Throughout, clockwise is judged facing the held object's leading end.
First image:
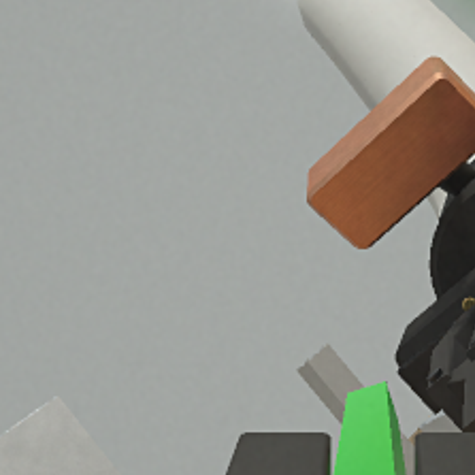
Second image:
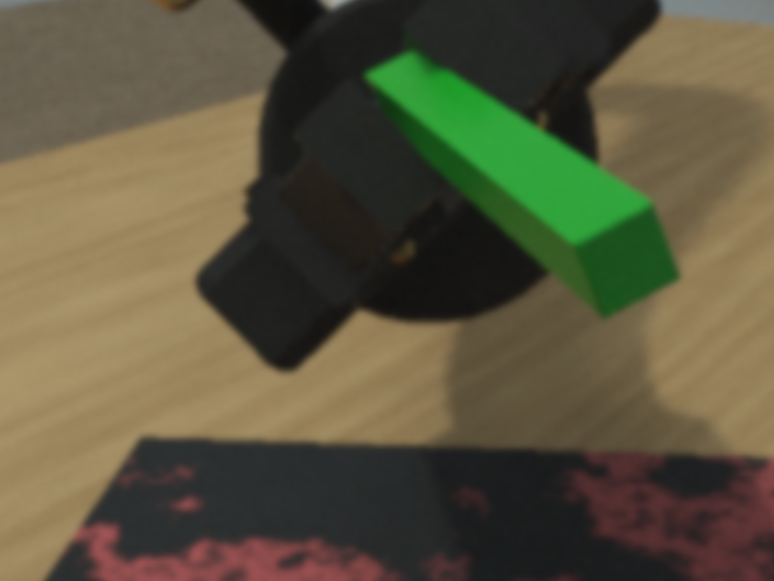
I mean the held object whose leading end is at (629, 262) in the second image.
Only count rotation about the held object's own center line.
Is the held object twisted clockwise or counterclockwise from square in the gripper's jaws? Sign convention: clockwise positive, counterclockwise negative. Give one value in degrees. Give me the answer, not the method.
17.8

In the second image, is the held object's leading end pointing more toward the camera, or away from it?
Toward
